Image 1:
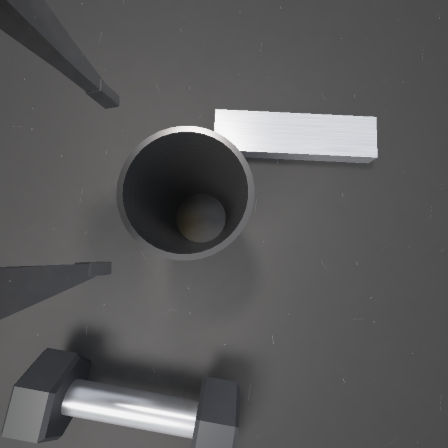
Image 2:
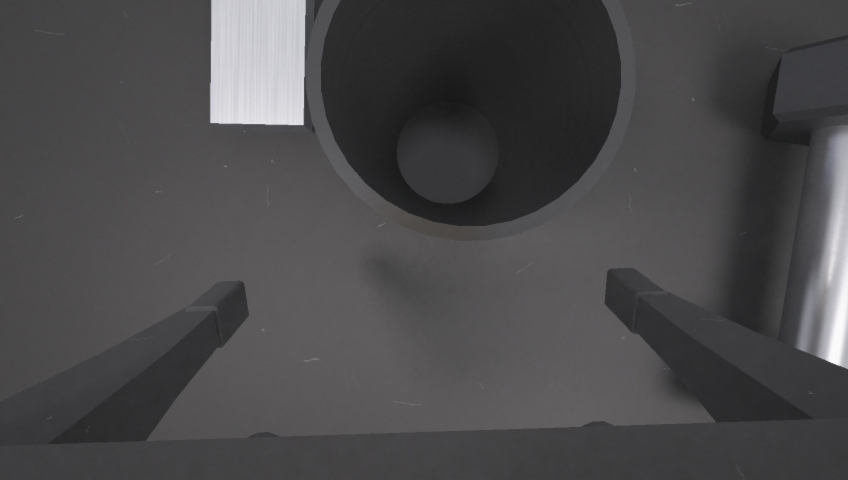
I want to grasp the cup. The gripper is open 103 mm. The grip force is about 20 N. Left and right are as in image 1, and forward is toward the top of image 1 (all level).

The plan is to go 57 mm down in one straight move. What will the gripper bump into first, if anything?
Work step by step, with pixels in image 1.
Path of the gripper's tip: (108, 182) to (137, 200)
Height above the table: 84 mm to 26 mm
Nothing is in the way.
Answer: Nothing
